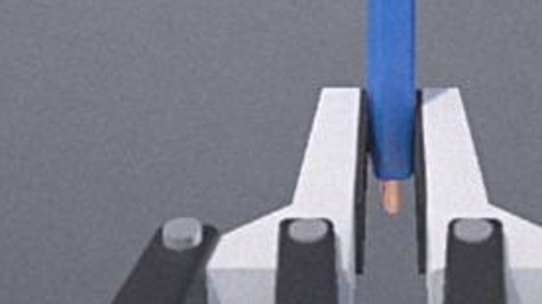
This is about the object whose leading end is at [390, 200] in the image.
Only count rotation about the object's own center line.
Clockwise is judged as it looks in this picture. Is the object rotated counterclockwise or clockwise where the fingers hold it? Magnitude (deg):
7.9° counterclockwise
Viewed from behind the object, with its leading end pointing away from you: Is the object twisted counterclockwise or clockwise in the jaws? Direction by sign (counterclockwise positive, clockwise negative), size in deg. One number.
7.9
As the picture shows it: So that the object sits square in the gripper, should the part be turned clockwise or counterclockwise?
clockwise
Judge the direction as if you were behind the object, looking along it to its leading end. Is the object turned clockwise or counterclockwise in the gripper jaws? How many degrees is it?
7.9° counterclockwise
